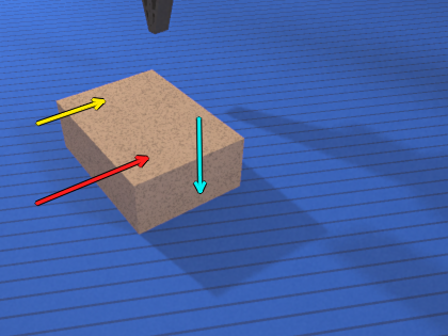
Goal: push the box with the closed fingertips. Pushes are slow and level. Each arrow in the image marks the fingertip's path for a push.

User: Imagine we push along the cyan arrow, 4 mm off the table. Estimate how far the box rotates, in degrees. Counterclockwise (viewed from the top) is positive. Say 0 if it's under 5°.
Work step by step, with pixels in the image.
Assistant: The push goes from (198, 118) to (200, 191).
In the image, it goes mostly down.
The center of mass is at (146, 142). Projected to the push's height, it's at (147, 160).
The push's line passes right of the center of mass.
Pushing down, right of the center of mass, turns it clockwise.
Answer: -25
